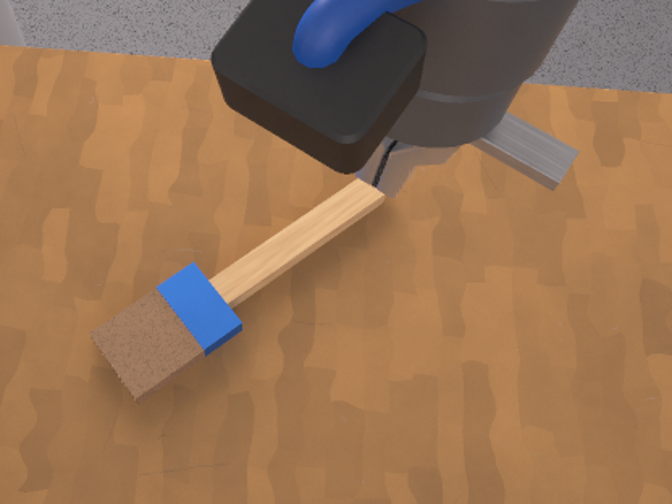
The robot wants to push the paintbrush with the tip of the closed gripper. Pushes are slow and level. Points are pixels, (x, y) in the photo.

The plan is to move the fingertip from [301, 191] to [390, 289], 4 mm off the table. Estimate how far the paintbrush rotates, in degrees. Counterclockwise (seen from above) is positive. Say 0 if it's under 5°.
-35
